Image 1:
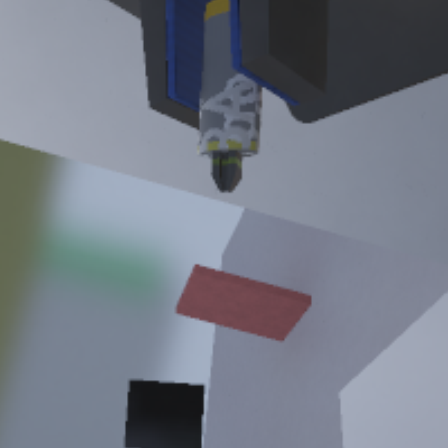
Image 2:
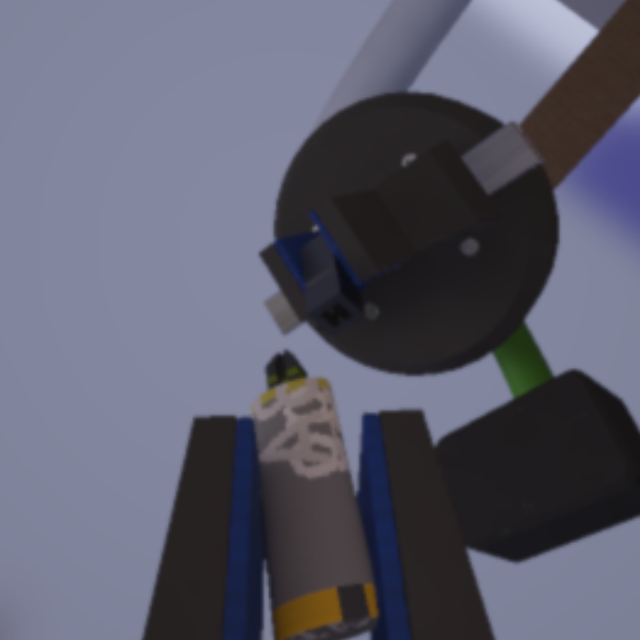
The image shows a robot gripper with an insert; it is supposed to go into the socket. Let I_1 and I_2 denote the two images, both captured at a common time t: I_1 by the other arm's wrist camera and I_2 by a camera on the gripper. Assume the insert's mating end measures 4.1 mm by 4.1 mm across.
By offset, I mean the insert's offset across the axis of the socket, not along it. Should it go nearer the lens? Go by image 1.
Yes

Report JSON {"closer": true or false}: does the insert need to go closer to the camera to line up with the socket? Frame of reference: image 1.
{"closer": true}

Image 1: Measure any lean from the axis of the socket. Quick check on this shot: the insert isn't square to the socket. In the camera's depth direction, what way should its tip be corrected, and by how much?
Toward the camera, 7.7°

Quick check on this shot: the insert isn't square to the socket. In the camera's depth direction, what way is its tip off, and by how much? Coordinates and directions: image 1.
Away from the camera, 7.7°

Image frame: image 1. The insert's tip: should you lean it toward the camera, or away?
toward

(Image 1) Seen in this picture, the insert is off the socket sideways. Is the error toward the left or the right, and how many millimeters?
Toward the right, 6.2 mm
